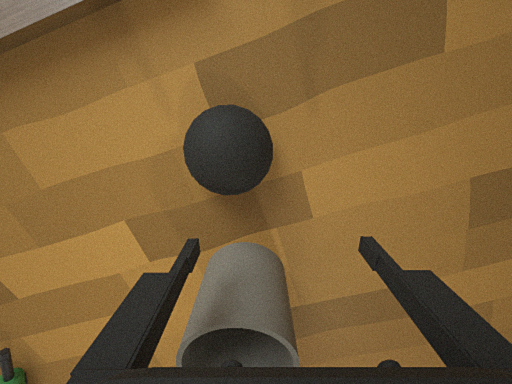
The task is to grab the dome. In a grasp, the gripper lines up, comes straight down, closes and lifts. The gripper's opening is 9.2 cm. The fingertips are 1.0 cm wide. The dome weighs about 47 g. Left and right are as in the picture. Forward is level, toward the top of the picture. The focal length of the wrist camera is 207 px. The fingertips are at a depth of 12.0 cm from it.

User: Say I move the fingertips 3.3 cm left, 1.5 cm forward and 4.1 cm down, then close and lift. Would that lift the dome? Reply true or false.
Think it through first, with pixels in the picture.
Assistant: Open fingertips: [169, 195] and [292, 192]
Their height above the table: 1.6 cm
Way in: clear.
The fingers overlap it by 0.8 cm from their tips.
They meet a corner or a slope.
That's too steep for friction to hold.
Answer: false

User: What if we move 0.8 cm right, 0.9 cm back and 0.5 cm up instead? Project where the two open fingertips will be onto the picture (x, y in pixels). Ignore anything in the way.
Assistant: [212, 263] and [373, 261]

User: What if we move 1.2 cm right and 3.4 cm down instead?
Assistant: [228, 218] and [355, 216]

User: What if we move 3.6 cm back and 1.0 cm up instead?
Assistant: [201, 305] and [356, 304]

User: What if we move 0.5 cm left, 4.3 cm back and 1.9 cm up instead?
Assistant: [189, 328] and [352, 327]

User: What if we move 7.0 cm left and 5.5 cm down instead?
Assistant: [134, 205] and [244, 203]

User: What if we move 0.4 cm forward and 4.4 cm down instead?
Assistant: [214, 207] and [334, 205]
